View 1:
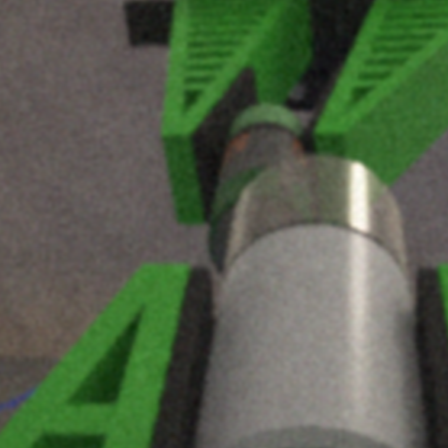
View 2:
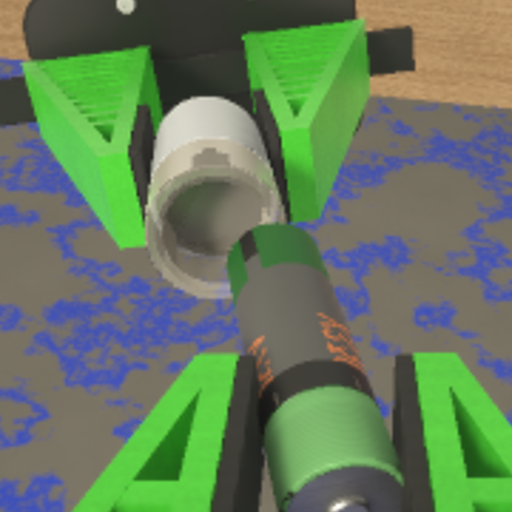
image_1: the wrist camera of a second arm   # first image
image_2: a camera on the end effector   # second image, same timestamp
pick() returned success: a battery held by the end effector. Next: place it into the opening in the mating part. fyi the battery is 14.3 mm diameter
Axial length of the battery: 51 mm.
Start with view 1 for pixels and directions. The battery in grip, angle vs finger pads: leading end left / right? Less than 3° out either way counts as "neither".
right
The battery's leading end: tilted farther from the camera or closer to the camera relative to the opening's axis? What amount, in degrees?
closer, 10°
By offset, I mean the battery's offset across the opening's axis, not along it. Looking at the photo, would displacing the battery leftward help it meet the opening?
No
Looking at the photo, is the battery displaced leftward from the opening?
Yes
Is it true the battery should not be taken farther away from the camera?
Yes
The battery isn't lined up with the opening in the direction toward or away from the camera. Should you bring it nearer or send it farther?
Nearer
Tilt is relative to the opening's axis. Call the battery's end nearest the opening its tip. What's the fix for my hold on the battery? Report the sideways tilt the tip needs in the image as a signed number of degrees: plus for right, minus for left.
-2°
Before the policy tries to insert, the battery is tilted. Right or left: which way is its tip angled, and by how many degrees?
Right, 2 degrees
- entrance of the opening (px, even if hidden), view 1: (317, 228)
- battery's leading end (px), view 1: (260, 244)
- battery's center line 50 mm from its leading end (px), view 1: (267, 142)
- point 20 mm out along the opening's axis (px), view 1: (319, 158)
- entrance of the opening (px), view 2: (217, 235)
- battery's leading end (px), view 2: (273, 263)
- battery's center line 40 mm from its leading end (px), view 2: (327, 445)
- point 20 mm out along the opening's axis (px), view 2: (222, 289)
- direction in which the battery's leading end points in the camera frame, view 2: [-0.22, -0.62, 0.75]
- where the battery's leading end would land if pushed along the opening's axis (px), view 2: (271, 255)
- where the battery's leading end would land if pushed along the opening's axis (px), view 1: (259, 257)
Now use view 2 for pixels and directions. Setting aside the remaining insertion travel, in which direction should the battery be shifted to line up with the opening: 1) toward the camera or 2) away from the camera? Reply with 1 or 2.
1
